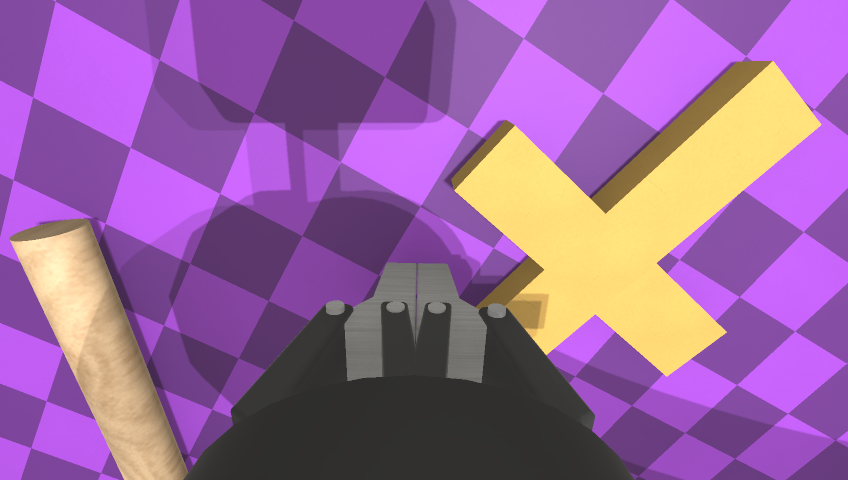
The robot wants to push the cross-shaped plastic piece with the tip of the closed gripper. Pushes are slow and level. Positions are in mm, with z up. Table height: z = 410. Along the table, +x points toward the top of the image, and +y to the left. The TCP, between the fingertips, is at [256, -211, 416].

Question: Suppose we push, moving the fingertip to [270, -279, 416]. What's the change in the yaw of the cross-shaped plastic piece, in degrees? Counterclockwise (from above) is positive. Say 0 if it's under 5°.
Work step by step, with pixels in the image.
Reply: The push goes from [416, 287] to [631, 247].
In the image, it goes mostly right.
The center of mass is at [592, 257].
The push's line passes through the center of mass.
Pushing right, through the center of mass, slides it with almost no turn.
Answer: 0
